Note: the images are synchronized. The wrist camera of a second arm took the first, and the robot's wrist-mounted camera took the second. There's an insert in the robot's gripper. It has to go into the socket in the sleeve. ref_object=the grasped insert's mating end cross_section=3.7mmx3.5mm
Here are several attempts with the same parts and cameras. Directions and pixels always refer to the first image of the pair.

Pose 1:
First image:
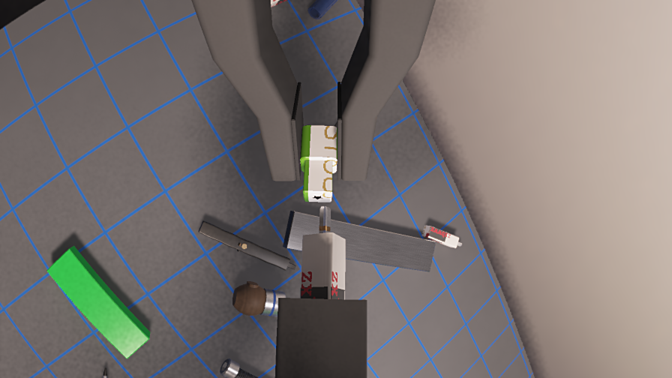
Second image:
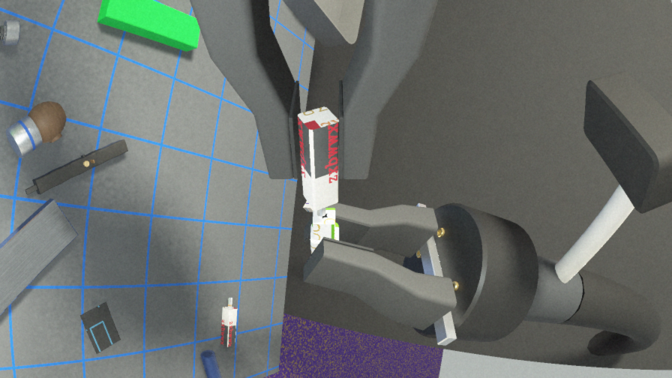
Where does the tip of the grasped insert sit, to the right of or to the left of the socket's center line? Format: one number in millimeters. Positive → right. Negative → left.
2.6
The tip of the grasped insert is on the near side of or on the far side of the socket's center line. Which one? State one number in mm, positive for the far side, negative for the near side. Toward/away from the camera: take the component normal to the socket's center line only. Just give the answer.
1.0
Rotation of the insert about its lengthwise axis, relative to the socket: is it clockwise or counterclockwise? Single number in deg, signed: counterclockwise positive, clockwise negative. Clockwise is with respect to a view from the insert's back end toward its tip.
27.9
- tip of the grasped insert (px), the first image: (325, 207)

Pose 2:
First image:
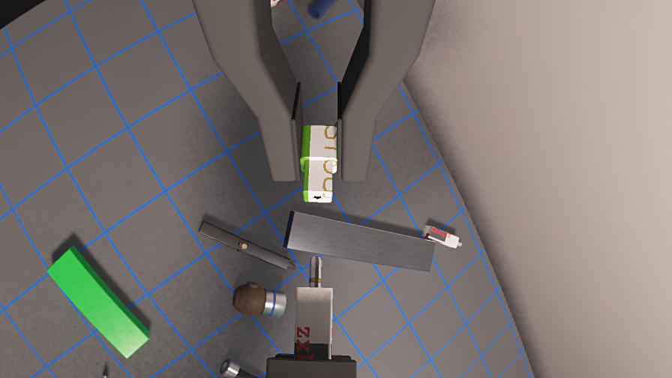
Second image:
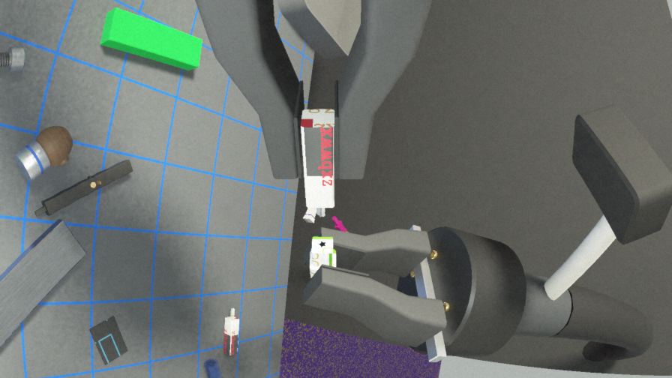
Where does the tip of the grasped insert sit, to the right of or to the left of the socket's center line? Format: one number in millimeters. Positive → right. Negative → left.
0.0
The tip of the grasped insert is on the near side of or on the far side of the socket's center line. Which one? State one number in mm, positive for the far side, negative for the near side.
0.0
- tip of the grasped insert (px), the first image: (315, 256)

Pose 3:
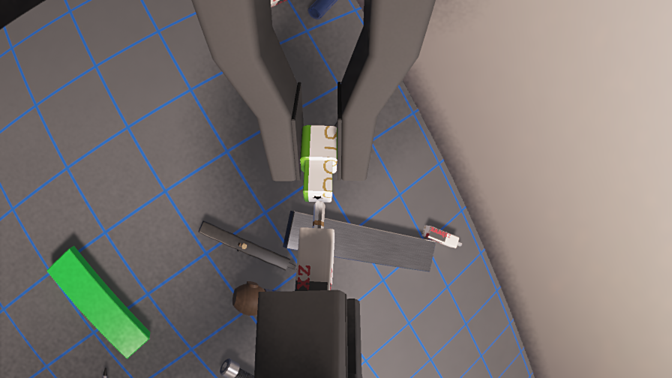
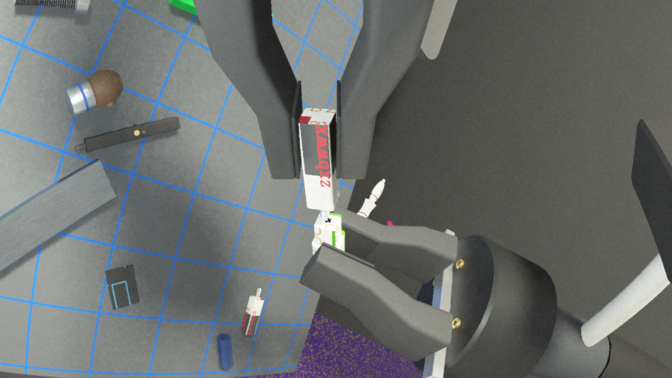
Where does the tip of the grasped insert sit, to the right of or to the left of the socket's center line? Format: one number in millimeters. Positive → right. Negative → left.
0.7
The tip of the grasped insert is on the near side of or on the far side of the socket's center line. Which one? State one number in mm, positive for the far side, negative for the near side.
1.0
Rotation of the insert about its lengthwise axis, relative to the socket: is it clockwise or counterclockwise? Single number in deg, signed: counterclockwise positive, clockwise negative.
3.3
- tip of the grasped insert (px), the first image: (319, 201)

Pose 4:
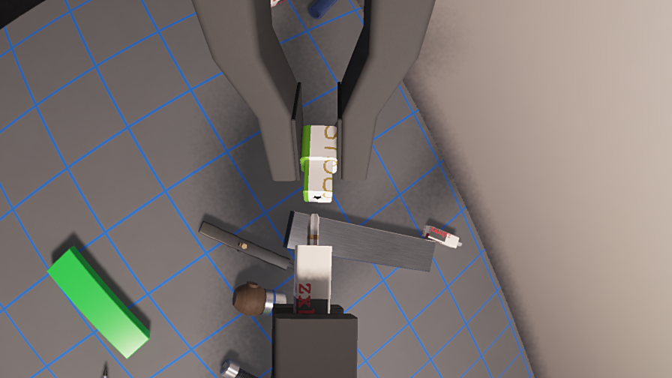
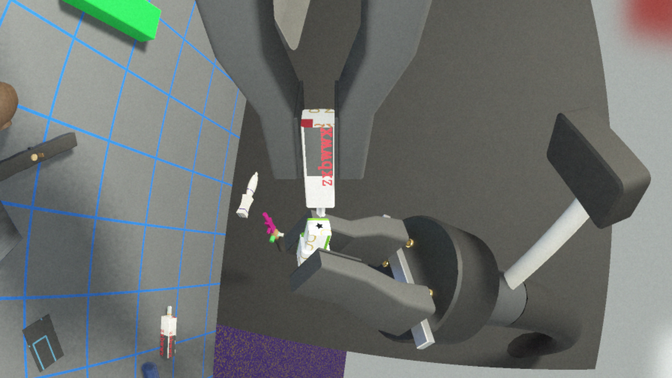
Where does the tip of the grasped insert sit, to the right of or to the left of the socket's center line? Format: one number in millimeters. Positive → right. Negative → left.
-1.0
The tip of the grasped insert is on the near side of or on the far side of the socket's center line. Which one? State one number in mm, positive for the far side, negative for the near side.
0.1
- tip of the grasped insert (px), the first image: (313, 214)
